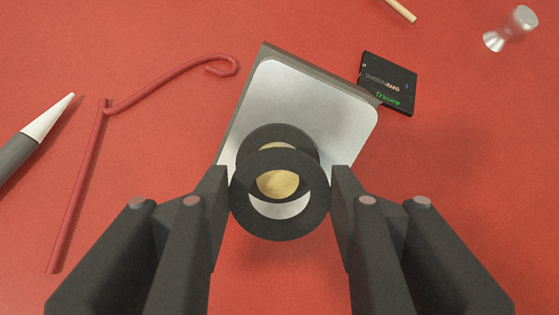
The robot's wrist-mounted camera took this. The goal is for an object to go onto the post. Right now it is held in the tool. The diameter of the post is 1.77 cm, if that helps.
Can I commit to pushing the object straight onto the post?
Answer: Yes. It's lined up and straight, so guide it straight on.
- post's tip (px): x=277, y=180
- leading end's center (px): x=279, y=193
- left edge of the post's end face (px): x=256, y=180
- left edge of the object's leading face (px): x=229, y=192
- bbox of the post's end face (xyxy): [256, 160, 298, 198]
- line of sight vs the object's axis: 29°
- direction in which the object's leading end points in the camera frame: [0.00, -0.38, 0.92]
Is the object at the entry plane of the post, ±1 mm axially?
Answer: no
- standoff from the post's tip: 10 mm
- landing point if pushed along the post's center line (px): x=279, y=181
